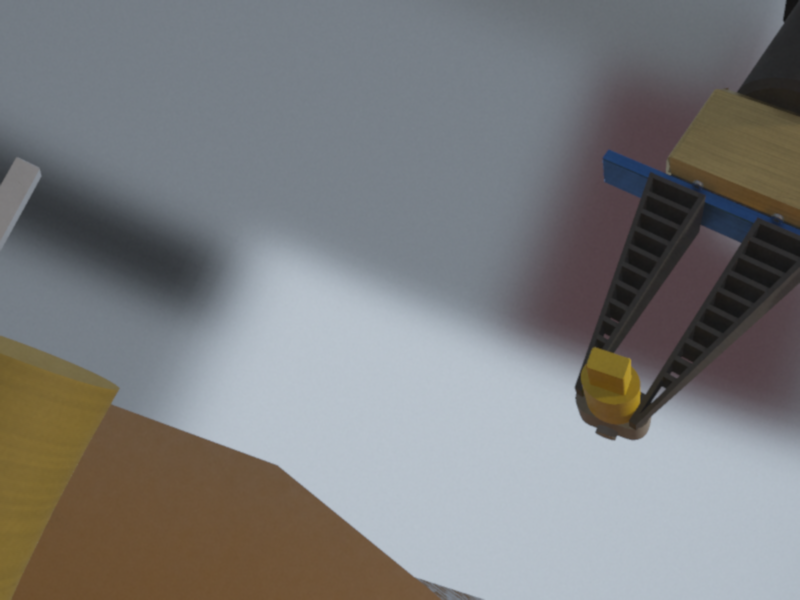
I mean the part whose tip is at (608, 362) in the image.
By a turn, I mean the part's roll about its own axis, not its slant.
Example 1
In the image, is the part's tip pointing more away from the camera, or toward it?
Toward

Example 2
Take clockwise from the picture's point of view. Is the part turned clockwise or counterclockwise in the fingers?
Counterclockwise

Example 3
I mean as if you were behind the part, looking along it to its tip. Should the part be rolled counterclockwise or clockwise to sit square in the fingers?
Counterclockwise
